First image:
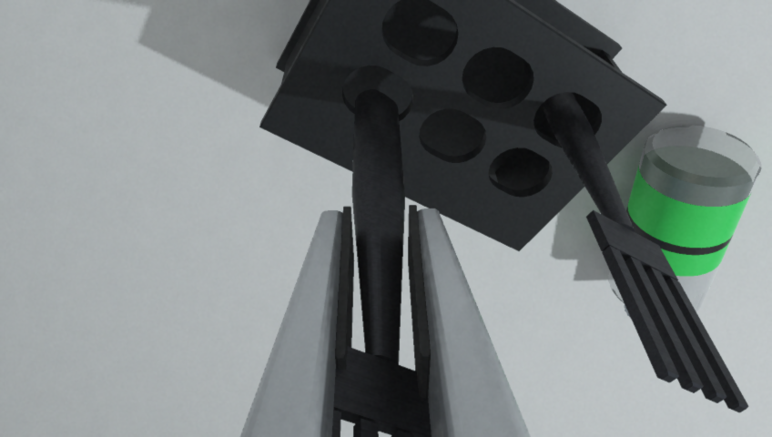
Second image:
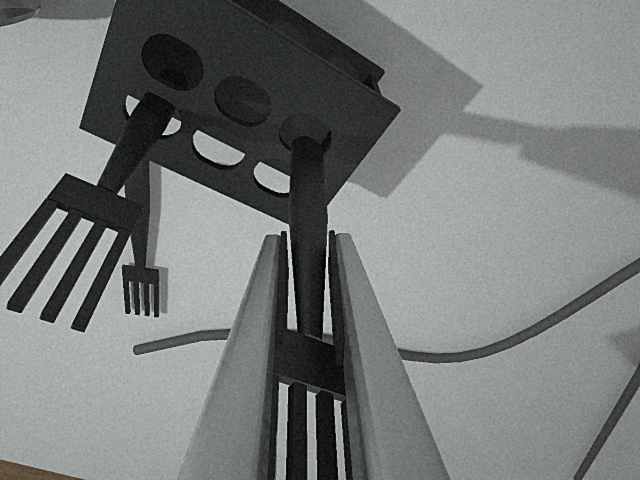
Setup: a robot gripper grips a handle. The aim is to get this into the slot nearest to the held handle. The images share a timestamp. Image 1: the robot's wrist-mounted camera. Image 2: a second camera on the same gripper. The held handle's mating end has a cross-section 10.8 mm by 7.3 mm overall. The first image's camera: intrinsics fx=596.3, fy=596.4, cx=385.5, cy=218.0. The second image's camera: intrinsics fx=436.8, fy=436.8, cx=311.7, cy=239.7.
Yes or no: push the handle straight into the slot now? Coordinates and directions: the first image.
Yes. It's lined up and straight, so slide it straight in.
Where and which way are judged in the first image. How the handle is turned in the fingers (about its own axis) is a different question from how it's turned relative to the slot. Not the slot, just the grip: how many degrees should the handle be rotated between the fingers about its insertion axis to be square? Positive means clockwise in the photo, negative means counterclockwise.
-31.9°
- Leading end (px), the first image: (376, 99)
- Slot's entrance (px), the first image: (377, 96)
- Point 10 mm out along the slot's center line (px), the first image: (378, 116)
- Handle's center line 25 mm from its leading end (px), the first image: (377, 155)
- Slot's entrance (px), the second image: (305, 136)
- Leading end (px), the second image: (307, 143)
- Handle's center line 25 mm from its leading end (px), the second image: (307, 185)
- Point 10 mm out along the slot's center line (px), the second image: (305, 151)
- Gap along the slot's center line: 2.9 mm
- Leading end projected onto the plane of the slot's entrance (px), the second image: (306, 138)
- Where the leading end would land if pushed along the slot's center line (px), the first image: (376, 93)
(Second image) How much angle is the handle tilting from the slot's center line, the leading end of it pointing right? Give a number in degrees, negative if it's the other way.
+0.1
